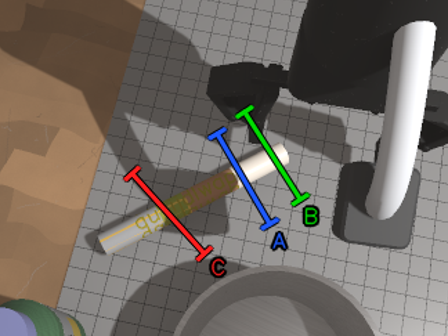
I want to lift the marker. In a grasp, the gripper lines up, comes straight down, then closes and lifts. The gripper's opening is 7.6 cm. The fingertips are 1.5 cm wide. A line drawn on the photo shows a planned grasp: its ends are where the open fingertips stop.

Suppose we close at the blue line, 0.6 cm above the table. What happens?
It's held firmly, and lifts cleanly.
